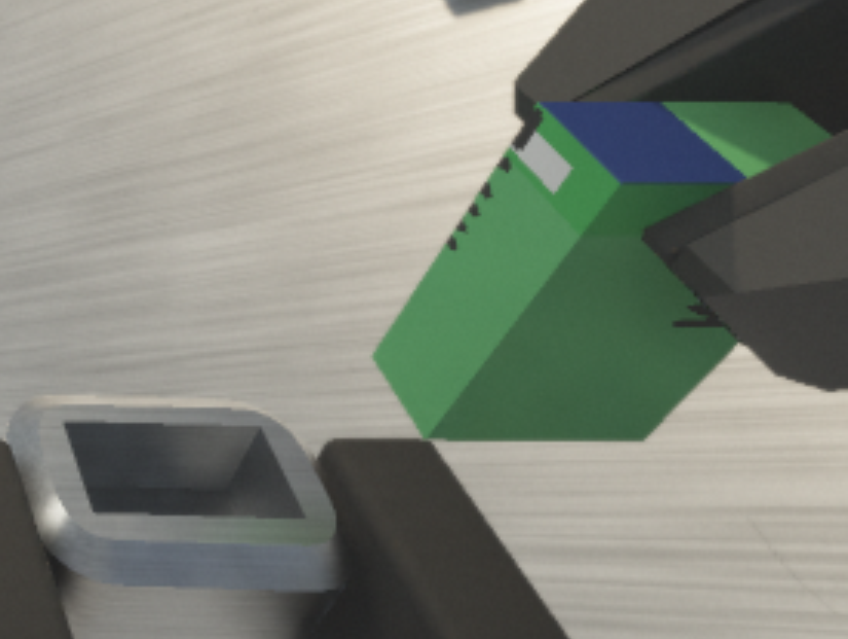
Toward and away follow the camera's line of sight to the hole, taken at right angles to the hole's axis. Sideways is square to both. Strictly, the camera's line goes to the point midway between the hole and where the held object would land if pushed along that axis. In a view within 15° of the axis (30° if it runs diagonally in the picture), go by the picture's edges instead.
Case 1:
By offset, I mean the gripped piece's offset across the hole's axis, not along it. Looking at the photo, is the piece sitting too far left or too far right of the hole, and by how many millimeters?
Too far right, 14 mm
